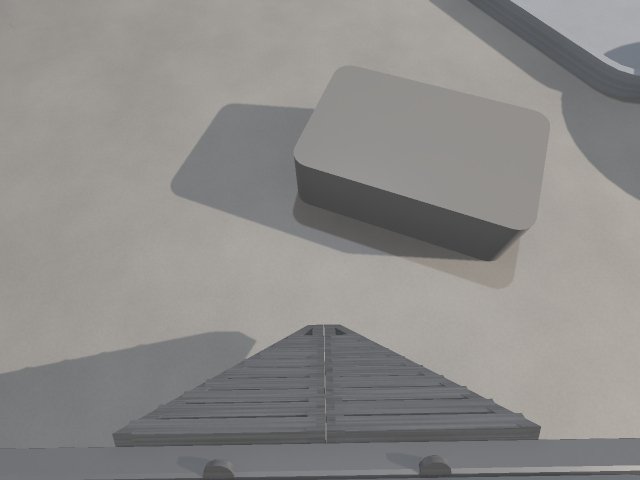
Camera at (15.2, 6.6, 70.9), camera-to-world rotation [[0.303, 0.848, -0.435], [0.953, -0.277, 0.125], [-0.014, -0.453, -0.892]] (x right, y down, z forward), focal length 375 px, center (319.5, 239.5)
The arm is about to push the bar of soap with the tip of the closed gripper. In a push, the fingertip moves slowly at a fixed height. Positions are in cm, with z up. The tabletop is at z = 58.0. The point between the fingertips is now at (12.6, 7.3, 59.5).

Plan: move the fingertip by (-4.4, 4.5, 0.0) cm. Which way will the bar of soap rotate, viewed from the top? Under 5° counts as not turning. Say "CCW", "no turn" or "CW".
no turn

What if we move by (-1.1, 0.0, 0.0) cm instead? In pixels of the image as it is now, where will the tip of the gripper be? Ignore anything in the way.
(312, 296)

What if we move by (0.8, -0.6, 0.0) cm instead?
(313, 361)

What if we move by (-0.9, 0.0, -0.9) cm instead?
(315, 311)

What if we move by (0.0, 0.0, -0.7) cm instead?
(324, 335)

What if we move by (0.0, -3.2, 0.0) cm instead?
(219, 364)
